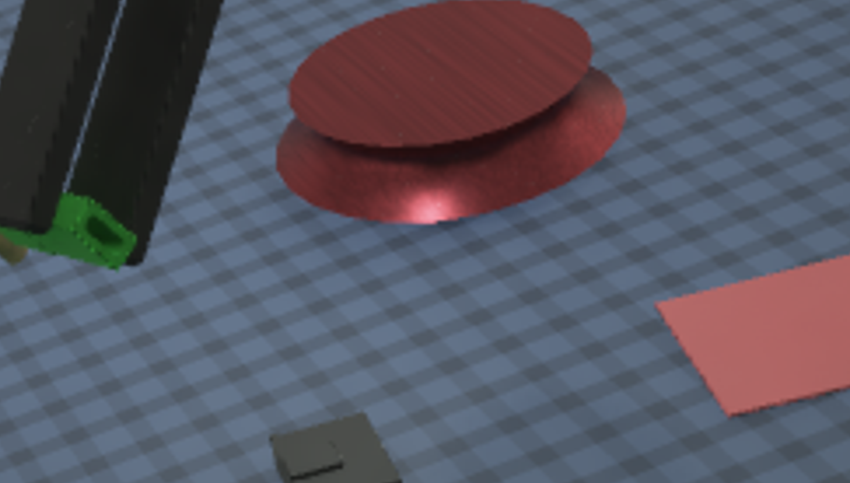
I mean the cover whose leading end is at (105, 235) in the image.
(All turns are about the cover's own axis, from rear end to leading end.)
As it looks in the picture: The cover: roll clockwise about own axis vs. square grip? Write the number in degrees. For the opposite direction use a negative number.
18
